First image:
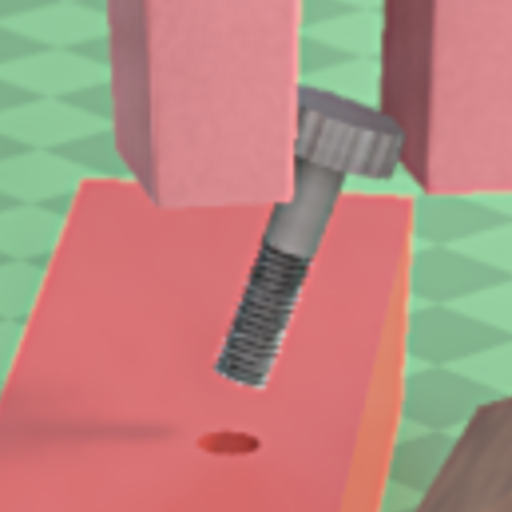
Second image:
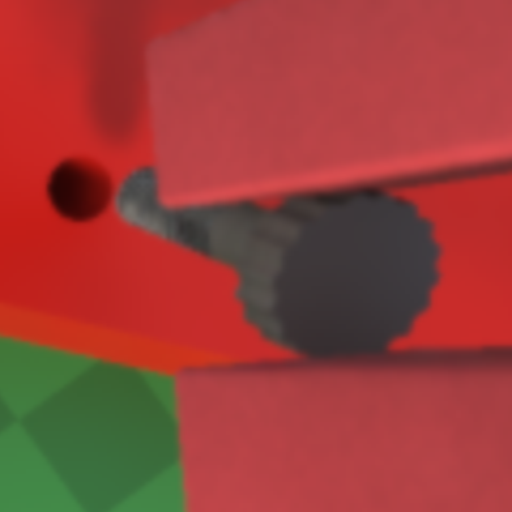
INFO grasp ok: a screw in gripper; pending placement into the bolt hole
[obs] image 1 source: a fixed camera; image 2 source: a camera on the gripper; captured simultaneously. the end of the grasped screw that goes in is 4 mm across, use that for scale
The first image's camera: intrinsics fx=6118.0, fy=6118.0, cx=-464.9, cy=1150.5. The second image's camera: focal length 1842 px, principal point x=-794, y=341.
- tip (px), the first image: x=238, y=378
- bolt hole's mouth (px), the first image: x=228, y=443
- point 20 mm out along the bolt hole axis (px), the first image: x=240, y=162
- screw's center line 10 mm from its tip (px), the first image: x=290, y=241
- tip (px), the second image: x=143, y=195
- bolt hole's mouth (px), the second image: x=80, y=188
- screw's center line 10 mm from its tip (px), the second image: x=243, y=235
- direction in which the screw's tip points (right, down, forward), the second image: [-0.10, -0.31, 0.95]
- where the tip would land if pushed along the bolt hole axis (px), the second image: x=112, y=201
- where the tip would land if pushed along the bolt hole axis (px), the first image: x=236, y=431

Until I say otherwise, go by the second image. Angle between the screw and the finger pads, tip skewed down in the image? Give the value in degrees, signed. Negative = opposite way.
-19

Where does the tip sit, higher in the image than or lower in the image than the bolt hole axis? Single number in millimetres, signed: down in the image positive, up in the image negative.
1.2

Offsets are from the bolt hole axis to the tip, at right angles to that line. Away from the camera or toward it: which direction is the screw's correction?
Toward the camera.

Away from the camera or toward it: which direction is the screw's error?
Away from the camera.

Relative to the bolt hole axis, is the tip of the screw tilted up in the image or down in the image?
up

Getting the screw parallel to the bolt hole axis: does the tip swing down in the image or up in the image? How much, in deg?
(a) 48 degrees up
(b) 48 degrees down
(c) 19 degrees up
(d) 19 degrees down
d
